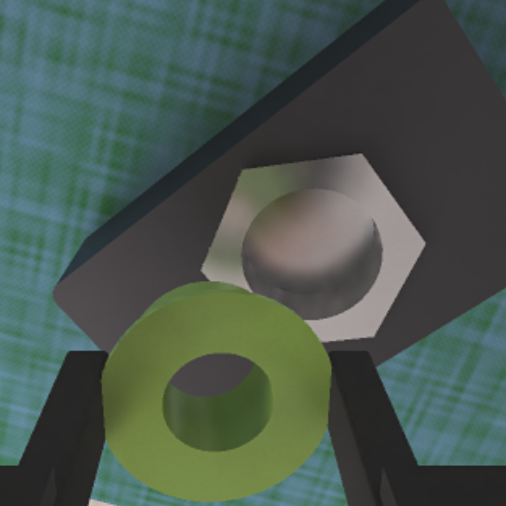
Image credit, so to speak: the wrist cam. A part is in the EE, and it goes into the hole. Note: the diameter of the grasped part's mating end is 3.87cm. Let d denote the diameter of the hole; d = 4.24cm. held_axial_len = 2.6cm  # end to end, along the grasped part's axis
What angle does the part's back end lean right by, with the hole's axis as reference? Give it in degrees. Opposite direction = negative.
+9.7

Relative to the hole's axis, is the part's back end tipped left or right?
Right

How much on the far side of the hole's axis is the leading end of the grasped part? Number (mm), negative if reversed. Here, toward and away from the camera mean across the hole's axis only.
+7.6

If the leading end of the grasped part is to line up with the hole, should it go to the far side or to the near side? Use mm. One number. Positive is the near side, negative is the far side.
+7.6

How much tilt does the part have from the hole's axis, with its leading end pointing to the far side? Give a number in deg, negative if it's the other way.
+3.1

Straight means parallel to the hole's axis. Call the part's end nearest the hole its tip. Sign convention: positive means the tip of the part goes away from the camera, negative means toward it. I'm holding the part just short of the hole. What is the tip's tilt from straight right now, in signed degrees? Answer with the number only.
3.1
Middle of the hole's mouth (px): (311, 257)
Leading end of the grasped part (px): (207, 353)
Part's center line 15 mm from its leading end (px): (213, 381)
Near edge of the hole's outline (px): (313, 188)
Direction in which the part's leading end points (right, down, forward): [-0.11, -0.39, 0.91]
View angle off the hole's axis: 21.8 degrees
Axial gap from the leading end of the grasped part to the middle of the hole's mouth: 46.3 mm
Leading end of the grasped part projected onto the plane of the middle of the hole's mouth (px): (217, 280)
